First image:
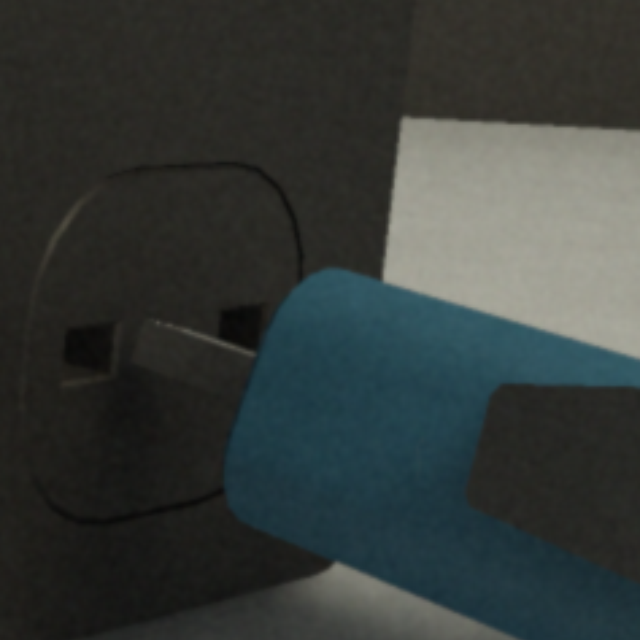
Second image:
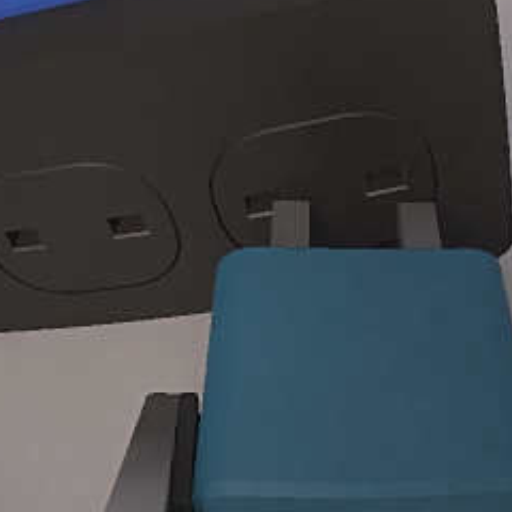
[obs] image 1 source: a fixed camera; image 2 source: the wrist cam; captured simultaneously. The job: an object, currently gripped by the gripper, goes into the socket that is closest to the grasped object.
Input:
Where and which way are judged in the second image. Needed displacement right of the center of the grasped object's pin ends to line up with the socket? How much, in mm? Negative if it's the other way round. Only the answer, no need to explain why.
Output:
-5
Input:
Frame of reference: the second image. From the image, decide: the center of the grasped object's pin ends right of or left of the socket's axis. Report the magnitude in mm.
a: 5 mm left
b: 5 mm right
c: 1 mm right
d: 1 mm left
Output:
b
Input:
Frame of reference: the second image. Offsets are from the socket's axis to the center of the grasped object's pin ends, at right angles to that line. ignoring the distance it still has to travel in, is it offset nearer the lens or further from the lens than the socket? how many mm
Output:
further from the lens, 1 mm
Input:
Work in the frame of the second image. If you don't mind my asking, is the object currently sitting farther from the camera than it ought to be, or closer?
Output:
farther
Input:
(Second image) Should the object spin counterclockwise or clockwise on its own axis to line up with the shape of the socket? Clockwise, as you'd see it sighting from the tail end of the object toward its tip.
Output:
counterclockwise
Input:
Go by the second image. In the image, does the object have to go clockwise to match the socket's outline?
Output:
No.
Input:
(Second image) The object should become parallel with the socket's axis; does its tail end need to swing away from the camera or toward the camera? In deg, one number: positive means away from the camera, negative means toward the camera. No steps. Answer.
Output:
-6
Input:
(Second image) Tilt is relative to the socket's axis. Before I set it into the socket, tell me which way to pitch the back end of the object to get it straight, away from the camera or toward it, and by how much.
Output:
Toward the camera by 6°
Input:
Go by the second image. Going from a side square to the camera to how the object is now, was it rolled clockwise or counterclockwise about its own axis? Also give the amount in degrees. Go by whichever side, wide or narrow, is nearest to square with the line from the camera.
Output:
clockwise, 7°
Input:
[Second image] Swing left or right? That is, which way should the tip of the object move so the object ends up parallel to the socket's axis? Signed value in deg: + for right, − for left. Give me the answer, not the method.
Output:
-3
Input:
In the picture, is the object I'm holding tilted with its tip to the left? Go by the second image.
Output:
No
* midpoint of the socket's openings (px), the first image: (169, 342)
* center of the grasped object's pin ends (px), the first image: (228, 364)
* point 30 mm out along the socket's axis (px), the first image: (472, 409)
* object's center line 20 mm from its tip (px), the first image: (414, 430)
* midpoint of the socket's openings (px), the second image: (324, 193)
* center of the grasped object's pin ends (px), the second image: (353, 207)
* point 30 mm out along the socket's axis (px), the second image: (335, 319)
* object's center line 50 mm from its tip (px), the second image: (365, 469)
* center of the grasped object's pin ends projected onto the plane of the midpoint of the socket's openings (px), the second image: (351, 195)
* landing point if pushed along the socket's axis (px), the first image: (198, 357)
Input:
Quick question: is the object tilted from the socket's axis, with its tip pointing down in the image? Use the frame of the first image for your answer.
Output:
no
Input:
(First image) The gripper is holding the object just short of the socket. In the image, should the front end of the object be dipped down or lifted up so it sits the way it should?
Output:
down
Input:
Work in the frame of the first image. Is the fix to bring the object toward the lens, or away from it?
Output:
Toward the lens, 5 mm.
